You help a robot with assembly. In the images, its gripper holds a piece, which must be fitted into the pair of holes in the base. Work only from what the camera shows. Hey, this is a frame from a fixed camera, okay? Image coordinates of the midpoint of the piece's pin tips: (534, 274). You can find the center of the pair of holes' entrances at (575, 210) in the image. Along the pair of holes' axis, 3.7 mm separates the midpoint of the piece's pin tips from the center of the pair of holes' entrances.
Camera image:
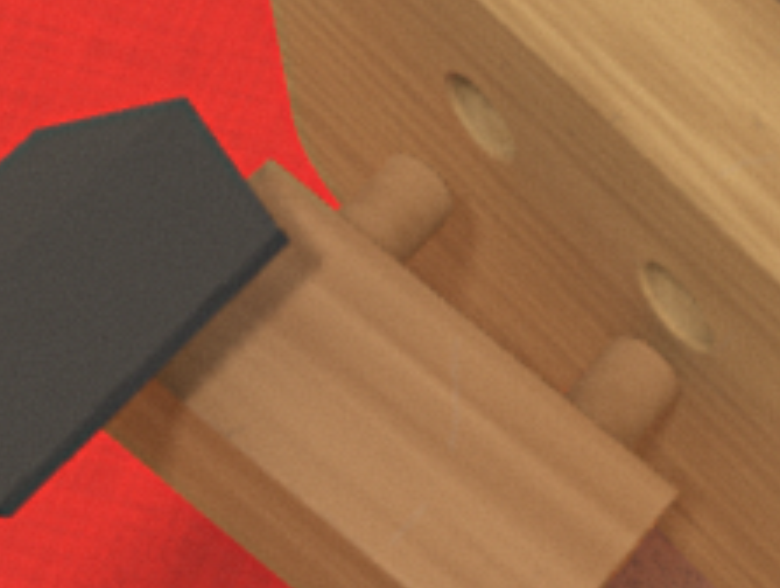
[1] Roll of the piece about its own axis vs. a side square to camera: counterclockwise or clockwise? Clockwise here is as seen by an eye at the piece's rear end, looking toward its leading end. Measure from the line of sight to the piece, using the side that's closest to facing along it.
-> counterclockwise
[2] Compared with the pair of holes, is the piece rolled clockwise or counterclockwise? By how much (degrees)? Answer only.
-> clockwise, 13°
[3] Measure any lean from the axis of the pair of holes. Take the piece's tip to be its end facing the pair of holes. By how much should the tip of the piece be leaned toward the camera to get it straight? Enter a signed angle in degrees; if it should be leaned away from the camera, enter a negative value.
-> 14°
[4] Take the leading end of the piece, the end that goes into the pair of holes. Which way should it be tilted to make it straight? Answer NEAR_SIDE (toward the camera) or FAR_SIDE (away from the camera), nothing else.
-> NEAR_SIDE
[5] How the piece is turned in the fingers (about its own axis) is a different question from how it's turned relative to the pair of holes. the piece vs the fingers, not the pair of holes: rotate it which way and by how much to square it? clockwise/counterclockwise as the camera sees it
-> clockwise, 32°
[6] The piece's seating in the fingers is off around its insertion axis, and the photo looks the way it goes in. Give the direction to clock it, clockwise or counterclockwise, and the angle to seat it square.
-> clockwise, 32°
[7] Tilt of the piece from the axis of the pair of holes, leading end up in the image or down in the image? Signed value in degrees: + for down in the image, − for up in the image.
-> -8
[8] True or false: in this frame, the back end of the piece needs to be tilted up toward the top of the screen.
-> True
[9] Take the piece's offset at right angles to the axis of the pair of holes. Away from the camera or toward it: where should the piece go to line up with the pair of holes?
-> Toward it
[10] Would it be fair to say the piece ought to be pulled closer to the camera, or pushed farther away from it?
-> pulled
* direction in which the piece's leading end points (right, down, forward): [0.57, -0.63, 0.52]
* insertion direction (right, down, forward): [0.75, -0.58, 0.31]
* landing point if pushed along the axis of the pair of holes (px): (567, 249)
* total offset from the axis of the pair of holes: 8 mm
